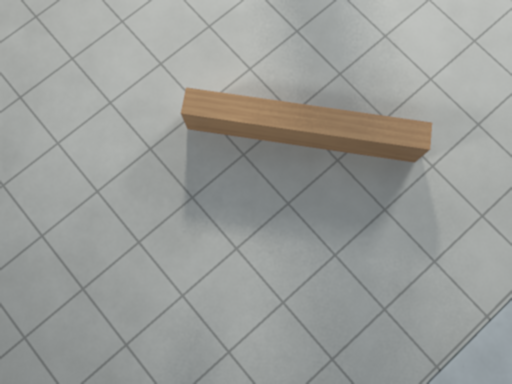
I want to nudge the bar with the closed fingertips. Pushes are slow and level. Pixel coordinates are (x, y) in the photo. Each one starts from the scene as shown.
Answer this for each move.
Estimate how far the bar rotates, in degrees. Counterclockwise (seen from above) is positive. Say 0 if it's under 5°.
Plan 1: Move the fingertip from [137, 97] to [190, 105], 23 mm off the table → 0
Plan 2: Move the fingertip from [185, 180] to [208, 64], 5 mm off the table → -30
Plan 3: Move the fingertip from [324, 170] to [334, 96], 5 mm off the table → 32
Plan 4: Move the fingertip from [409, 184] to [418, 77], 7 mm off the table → 33
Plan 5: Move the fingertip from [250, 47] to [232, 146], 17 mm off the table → 26
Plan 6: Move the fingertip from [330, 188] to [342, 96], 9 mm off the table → 31
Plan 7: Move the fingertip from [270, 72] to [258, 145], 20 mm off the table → 26
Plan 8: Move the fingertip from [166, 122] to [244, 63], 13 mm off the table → -31
